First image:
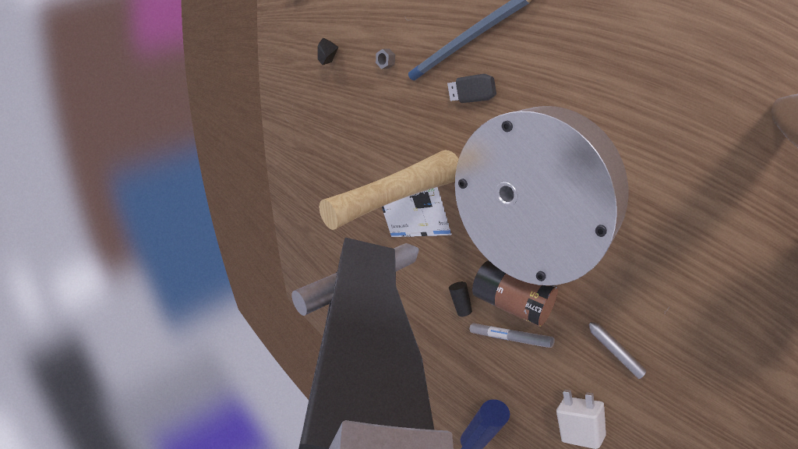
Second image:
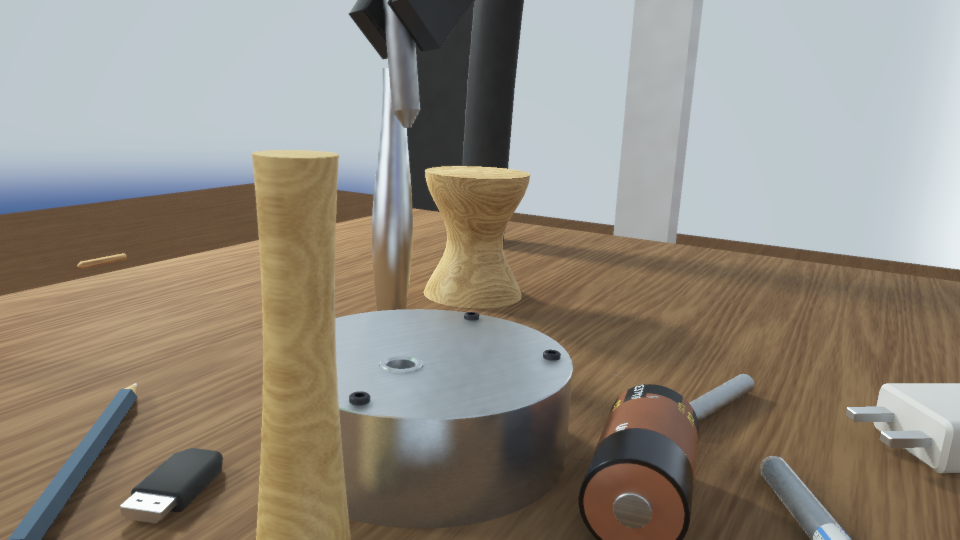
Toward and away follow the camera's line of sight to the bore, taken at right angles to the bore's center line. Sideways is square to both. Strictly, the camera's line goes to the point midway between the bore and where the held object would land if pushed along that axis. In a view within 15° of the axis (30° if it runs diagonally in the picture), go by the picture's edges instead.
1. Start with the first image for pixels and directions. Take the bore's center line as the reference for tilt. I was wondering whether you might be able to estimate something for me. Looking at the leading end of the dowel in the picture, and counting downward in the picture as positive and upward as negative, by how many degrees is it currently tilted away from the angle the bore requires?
+4°
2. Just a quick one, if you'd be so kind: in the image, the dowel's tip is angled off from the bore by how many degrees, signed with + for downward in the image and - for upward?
+4°
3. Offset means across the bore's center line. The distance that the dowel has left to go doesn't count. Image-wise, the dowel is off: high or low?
Low
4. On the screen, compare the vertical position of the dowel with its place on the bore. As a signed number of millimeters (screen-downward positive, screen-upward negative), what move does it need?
-1 mm
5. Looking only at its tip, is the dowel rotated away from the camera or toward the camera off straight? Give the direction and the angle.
Away from the camera, 6°
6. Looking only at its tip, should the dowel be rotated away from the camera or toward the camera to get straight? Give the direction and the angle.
Toward the camera, 6°
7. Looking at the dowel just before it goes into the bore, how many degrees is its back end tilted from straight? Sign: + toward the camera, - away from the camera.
+6°
